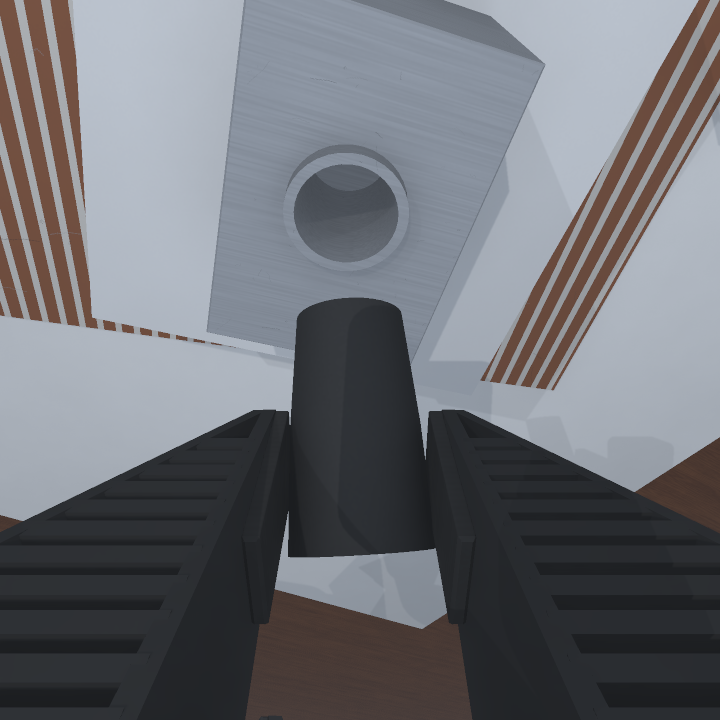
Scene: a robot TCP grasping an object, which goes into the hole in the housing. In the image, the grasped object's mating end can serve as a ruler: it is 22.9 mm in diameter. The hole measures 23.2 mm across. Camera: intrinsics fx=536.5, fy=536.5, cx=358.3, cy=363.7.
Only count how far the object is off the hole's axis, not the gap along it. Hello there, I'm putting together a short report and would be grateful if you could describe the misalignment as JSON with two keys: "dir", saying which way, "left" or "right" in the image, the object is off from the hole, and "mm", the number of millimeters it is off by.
{"dir": "right", "mm": 1}
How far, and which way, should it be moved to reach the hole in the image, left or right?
1 mm left
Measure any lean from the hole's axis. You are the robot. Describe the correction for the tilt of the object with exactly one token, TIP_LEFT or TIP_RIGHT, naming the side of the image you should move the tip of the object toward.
TIP_RIGHT
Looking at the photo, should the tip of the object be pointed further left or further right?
It should be pointed further right.
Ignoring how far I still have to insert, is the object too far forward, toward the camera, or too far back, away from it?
It's too far back.
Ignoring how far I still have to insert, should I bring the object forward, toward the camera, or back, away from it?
I should bring it forward.
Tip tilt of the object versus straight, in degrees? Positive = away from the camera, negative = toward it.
-32°
